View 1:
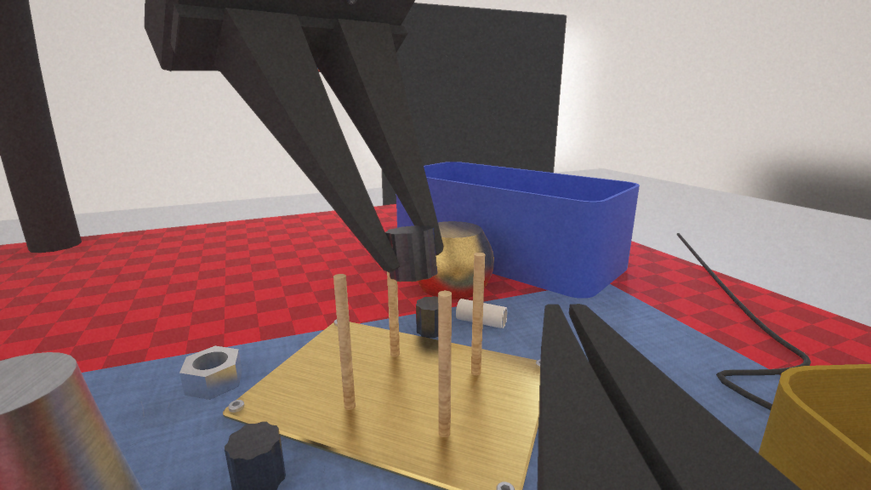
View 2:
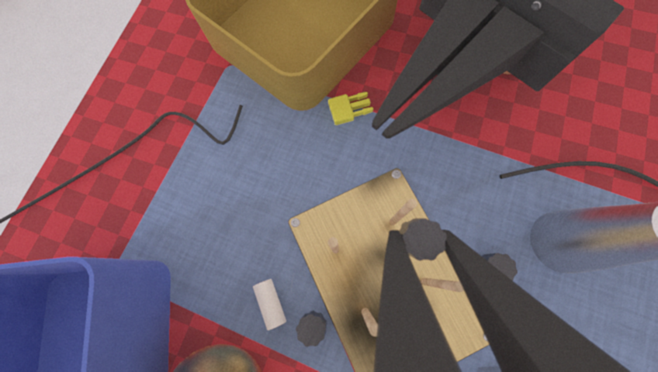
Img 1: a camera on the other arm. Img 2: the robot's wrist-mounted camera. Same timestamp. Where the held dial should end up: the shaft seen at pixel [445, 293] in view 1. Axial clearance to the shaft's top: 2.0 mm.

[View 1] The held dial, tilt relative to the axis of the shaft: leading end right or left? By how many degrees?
Right, 4.7°

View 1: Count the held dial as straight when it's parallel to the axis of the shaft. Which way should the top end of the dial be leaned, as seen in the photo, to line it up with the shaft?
Right

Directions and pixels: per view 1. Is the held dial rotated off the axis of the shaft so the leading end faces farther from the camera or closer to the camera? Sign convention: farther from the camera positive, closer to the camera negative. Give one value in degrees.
-7.6

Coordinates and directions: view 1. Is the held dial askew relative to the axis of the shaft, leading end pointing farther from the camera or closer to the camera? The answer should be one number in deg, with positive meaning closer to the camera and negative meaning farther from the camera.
+7.6

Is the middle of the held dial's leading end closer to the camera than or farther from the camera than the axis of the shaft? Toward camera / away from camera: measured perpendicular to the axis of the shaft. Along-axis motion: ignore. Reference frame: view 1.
Farther

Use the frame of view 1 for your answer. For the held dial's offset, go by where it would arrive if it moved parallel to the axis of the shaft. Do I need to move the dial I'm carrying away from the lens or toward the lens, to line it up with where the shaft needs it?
I need to move it toward the lens.
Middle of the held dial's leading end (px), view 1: (413, 275)
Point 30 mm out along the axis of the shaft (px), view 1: (445, 219)
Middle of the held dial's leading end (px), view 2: (415, 237)
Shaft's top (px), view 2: (412, 203)
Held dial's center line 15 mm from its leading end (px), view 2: (422, 239)
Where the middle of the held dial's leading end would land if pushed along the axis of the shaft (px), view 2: (414, 237)
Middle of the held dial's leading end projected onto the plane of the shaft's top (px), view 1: (413, 279)
